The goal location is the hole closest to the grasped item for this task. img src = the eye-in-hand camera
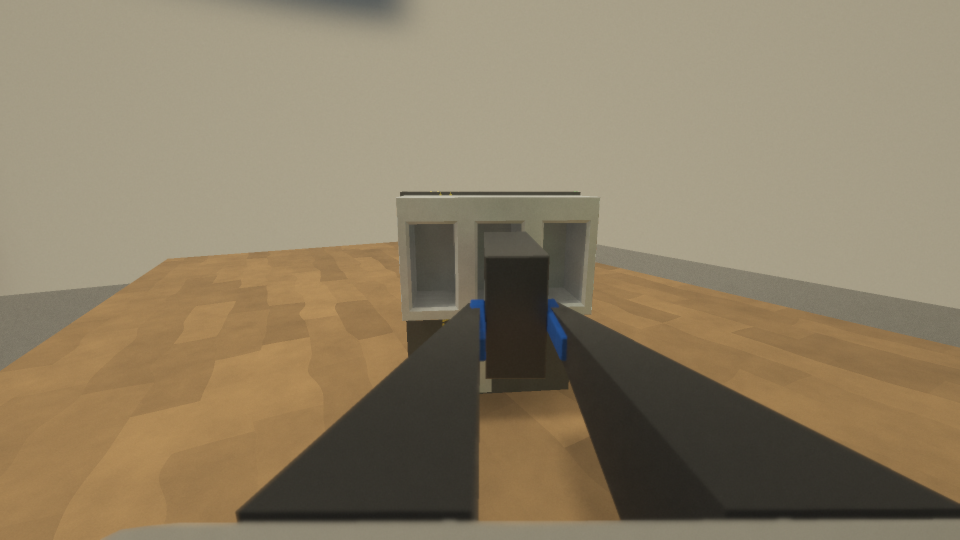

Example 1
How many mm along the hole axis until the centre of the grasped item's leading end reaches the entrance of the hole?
Can't tell exactly from this far: roughly 16 to 42 mm. A closer look would help.
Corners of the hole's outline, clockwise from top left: [477, 224], [522, 223], [520, 305], [477, 306]
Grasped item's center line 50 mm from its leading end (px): [511, 299]
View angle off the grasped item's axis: 14°
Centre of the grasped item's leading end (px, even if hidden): [504, 274]

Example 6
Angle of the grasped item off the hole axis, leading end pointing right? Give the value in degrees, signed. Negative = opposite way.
+6

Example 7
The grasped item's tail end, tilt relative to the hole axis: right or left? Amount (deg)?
Left, 6°
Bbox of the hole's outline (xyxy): [477, 223, 522, 306]
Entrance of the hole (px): [499, 266]

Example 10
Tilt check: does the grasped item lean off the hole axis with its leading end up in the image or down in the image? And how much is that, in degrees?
0°
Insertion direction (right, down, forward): [-0.09, -0.23, 0.97]

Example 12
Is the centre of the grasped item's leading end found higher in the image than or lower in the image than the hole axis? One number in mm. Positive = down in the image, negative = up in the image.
+0.3
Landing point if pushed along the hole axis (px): [499, 266]
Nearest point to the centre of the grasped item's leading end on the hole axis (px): [504, 273]
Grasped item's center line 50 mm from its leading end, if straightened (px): [521, 299]
